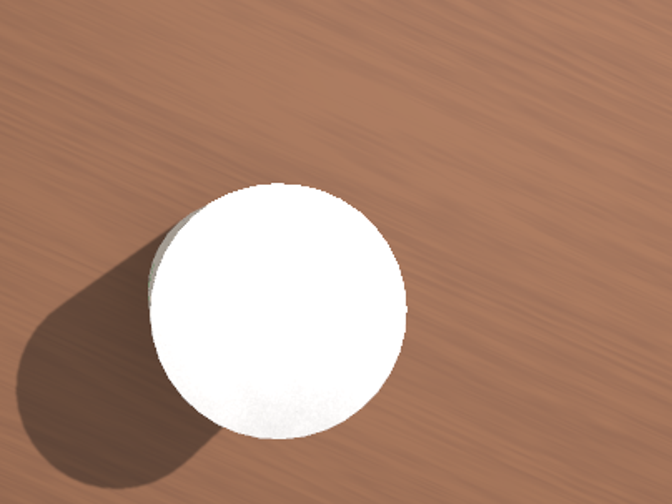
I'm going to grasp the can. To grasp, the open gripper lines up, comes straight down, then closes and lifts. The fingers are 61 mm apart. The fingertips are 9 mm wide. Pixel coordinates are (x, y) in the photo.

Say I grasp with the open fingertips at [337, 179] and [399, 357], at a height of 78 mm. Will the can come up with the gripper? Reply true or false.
false
